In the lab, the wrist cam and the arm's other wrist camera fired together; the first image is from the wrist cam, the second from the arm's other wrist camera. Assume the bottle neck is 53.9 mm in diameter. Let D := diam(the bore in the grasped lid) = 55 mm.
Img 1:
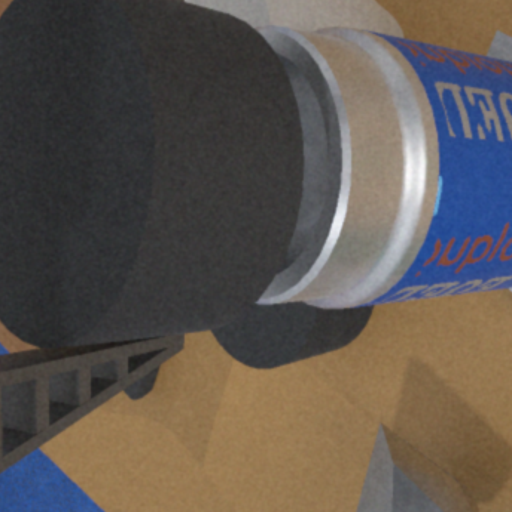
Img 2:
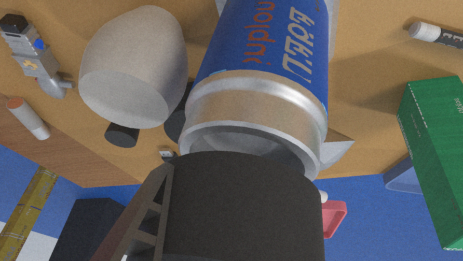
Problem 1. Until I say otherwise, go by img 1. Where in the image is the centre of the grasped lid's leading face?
(192, 171)

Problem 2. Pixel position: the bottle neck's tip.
(253, 165)

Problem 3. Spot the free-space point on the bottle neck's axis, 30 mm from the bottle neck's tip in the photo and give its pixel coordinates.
(101, 158)

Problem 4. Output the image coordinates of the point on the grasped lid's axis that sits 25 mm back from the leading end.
(62, 161)

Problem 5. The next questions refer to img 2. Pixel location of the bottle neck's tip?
(245, 165)

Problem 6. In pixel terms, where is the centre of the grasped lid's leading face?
(236, 196)

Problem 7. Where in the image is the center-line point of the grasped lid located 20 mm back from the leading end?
(227, 254)

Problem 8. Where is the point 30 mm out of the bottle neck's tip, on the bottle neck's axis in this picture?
(228, 249)

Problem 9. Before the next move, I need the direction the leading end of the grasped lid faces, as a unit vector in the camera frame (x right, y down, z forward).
[0.15, -0.77, 0.62]

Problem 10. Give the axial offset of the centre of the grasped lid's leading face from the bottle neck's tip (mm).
11.6 mm

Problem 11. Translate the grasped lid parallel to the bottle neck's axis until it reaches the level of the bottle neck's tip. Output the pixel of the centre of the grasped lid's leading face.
(242, 168)

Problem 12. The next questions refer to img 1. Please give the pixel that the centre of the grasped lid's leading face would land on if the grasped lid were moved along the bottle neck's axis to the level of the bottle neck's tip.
(245, 173)

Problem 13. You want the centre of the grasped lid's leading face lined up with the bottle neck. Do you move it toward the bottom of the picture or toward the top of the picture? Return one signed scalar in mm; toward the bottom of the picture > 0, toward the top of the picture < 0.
-1.6

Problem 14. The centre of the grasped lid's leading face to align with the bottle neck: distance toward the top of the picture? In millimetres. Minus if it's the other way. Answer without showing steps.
1.6

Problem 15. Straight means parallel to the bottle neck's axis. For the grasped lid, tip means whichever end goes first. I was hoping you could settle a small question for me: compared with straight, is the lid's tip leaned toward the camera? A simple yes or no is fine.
No

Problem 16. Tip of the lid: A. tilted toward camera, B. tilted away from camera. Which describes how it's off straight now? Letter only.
B

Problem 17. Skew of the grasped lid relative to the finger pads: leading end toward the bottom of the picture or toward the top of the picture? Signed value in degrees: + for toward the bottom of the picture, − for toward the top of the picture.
2

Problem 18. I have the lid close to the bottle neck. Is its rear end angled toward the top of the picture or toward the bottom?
Top

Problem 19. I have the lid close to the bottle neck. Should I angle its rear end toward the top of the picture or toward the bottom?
Bottom

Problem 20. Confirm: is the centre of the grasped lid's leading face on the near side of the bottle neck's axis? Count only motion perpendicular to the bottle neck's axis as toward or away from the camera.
No

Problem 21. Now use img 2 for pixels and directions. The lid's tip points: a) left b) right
a

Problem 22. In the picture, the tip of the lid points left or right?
left
